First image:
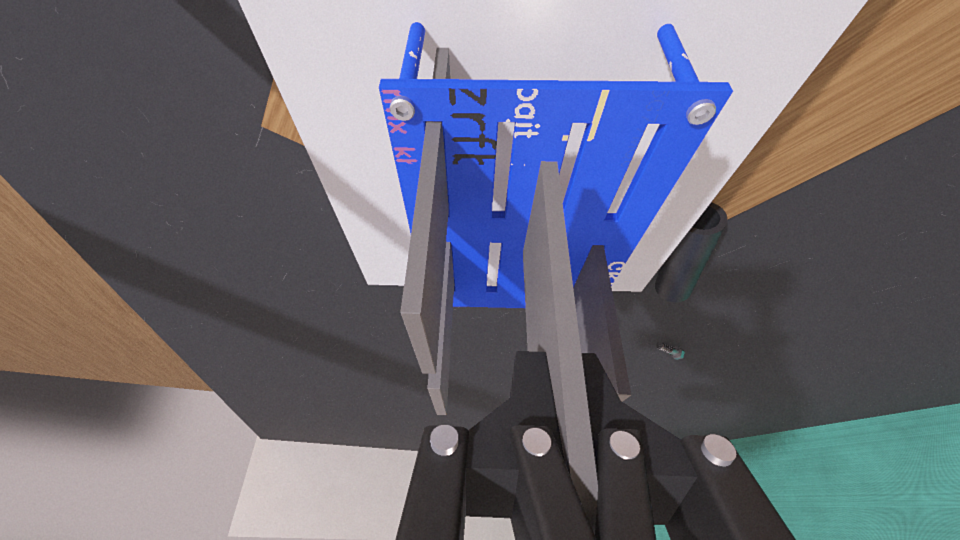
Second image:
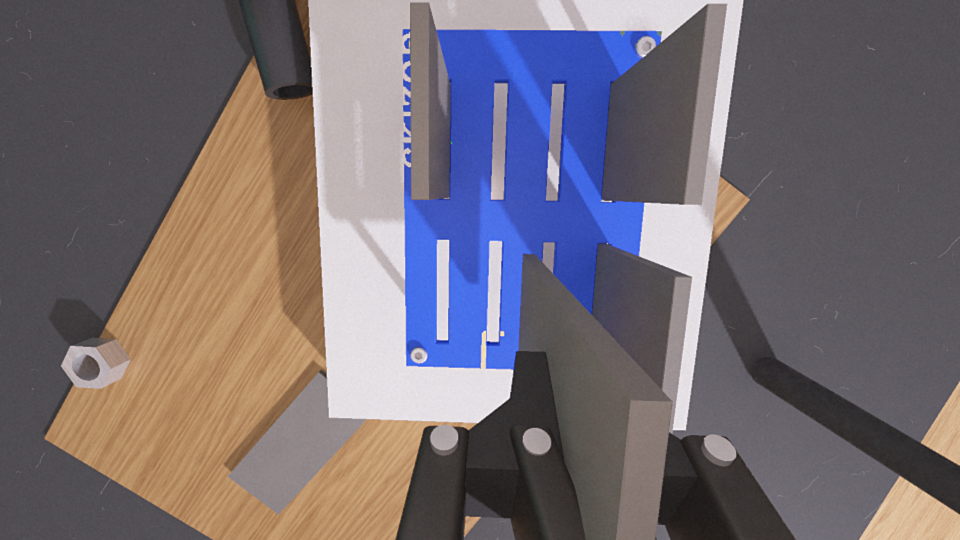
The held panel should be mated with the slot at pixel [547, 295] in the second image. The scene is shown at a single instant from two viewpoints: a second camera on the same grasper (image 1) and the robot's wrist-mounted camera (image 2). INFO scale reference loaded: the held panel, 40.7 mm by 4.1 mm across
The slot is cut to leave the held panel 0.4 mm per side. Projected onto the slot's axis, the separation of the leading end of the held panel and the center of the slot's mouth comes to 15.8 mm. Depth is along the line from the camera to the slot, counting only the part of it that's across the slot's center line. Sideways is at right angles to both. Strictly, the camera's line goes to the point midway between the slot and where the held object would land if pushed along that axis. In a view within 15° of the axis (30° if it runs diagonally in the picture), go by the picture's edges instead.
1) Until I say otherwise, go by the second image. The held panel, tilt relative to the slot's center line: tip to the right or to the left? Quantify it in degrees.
0 degrees
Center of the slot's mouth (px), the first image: (502, 177)
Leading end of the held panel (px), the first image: (537, 213)
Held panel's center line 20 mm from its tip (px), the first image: (541, 271)
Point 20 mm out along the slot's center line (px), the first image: (503, 227)
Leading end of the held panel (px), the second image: (525, 311)
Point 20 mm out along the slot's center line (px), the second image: (557, 310)
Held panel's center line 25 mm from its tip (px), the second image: (536, 337)
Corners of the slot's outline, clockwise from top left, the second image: (543, 242), (556, 242), (550, 346), (538, 346)
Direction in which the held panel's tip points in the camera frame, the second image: [0.03, -0.18, 0.98]
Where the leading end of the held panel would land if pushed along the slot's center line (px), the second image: (520, 299)
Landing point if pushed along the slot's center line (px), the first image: (534, 174)
